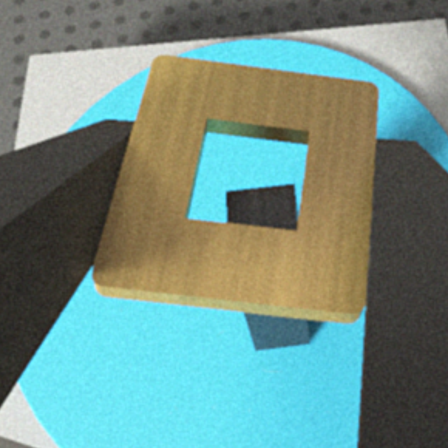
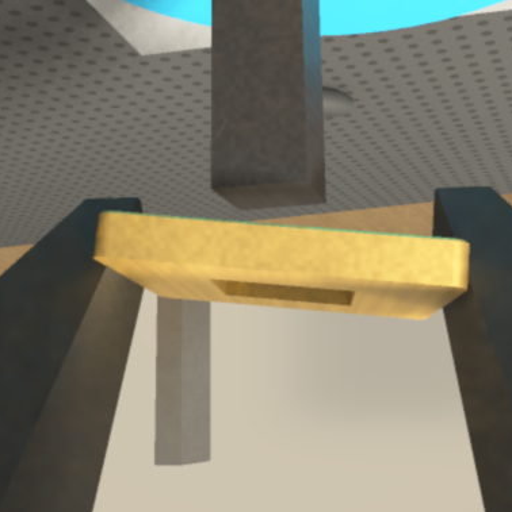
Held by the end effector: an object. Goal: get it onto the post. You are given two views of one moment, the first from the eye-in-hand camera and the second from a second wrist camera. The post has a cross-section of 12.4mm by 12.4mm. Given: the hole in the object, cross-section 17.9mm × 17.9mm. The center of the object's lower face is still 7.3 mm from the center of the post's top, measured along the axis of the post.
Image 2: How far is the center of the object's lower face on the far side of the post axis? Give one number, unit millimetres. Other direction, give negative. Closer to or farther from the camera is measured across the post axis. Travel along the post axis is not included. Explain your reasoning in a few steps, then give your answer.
Image 2: leading end at (288, 254), post at (270, 196)
Image 1: leading end at (249, 186), post at (262, 220)
Let g be the gap along the axis, d the offset away from image 2's camera, and s the offset to the right in image 2
s ≈ 2.2 mm
In image 2 it looks 7.7 mm out along the axis: 0.97 g + 0.25 d = 7.7
In image 1 it looks 6.0 mm out along the axis: 0.38 g + 0.86 d + 0.34 s = 6.0
Solving: g = 7.2 mm, d = 2.9 mm
Answer: +2.9
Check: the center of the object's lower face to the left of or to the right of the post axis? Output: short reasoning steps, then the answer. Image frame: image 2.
Leading end at (288, 254), post at (270, 196)
Gap along the axis ≈ 7.3 mm
Pushed straight on, it lands at (287, 201)
Its miss has a component of 16.5 px to the right
Scale that way ≈ 7.49 px/mm
Offset = 16.5 / 7.49 = 2.2 mm
Answer: right
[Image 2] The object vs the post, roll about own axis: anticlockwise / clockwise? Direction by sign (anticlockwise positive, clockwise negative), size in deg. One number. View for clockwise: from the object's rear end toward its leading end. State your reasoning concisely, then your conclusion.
Across its leading end, its midline runs from (136, 241) to (445, 267)
Matched to the post, that would run from (144, 246) to (446, 262)
So it's rolled about 11° clockwise
Answer: -11
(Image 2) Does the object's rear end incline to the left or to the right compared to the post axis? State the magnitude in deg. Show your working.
Leading end at (288, 254)
10 mm back along its center line: (281, 329)
If it were straight, that would be at (290, 329)
The difference has a component of 8.5 px to the left
At about 7.67 px/mm, that's 8.5 / 7.67 = 1.1 mm
Its rear end leans asin(1.1 / 10) = 6° that way, so its leading end points to the right
Answer: 6° left
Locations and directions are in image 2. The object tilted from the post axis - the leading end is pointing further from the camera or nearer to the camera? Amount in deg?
1° nearer
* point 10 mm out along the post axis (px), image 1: (257, 196)
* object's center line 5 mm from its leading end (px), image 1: (250, 173)
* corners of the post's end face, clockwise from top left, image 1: (225, 190), (295, 183), (300, 251), (226, 259)
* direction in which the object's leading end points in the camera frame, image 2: [0.09, -0.97, 0.21]
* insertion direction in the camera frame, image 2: [-0.02, -0.97, 0.24]
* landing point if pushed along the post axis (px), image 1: (252, 203)
